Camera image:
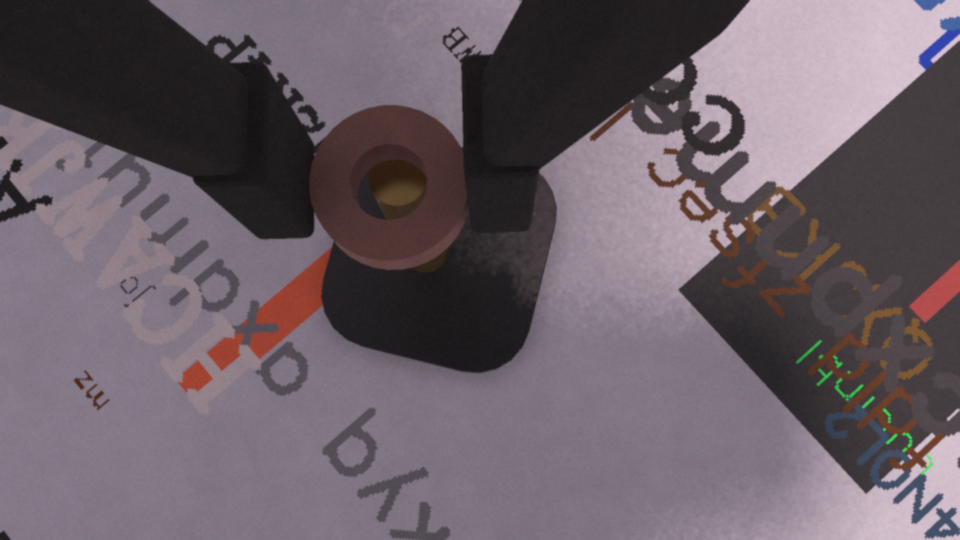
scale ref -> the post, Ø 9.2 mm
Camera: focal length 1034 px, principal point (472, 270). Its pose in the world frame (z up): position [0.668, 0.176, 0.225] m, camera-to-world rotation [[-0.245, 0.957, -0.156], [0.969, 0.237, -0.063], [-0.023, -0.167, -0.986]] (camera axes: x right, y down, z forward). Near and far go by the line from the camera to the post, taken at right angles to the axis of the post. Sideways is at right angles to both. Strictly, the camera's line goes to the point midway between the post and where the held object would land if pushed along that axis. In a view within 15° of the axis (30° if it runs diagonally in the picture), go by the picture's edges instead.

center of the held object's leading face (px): (394, 195)
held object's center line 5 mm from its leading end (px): (391, 187)
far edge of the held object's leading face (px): (368, 127)
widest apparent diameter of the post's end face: 58 px
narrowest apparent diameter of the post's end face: 56 px
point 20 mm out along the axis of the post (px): (384, 140)

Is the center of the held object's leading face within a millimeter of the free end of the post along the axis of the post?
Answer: no
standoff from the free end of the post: 3.5 mm
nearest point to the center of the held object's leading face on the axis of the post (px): (395, 171)
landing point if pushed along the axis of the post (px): (396, 200)

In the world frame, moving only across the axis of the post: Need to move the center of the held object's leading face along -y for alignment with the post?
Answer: yes

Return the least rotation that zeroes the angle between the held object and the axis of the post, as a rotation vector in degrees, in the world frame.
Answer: [0, 0, 0]

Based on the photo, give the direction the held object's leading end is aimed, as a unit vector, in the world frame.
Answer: [0.00, 0.00, -1.00]

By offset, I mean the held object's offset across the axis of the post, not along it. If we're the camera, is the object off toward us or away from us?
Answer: toward us

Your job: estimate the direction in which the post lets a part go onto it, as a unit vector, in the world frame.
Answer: [0.00, 0.00, -1.00]

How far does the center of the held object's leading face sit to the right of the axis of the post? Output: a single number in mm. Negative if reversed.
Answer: -1.5

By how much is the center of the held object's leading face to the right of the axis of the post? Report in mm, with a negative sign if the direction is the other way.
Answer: -1.5
